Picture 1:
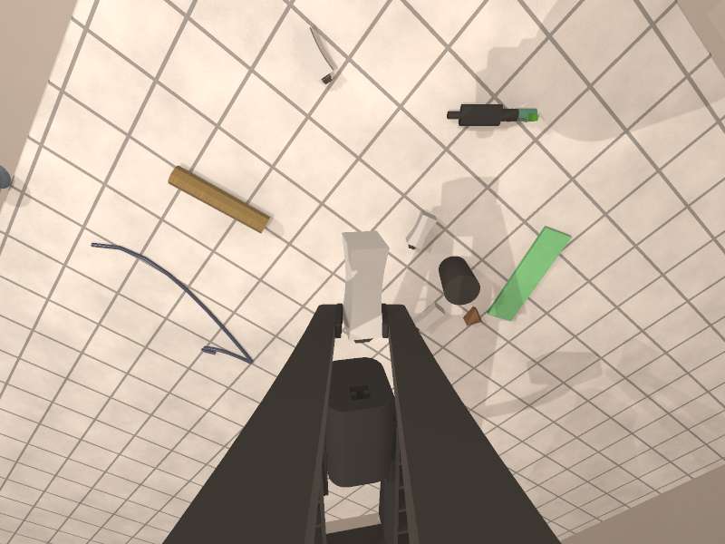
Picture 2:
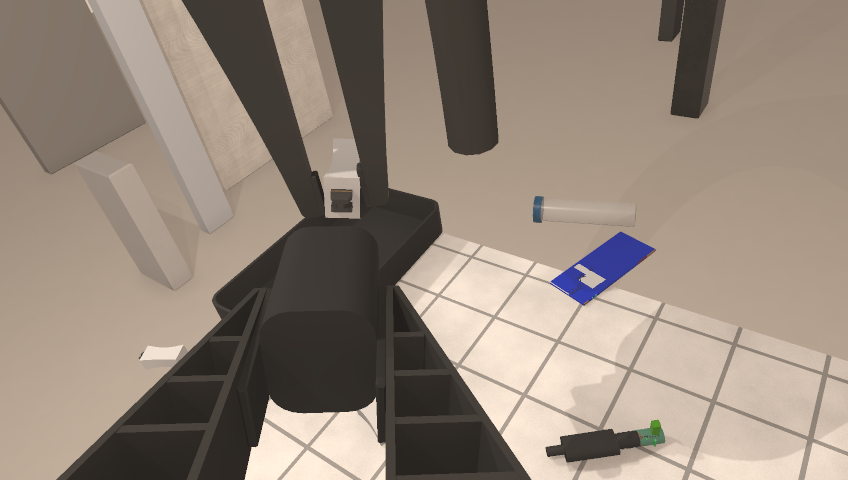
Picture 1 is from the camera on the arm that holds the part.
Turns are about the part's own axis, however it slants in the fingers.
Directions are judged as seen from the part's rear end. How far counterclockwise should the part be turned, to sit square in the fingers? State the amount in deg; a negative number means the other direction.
-12

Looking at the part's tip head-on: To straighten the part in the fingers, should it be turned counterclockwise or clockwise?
Counterclockwise

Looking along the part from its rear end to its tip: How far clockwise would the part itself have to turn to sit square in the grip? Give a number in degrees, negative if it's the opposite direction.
12
